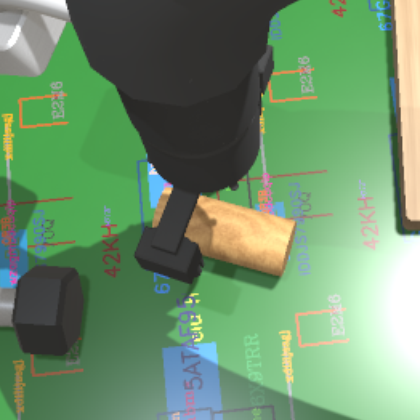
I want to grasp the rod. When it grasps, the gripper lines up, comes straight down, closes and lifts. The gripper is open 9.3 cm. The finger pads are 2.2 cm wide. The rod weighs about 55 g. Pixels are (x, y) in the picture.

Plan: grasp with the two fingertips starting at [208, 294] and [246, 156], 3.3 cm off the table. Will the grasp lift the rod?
No.
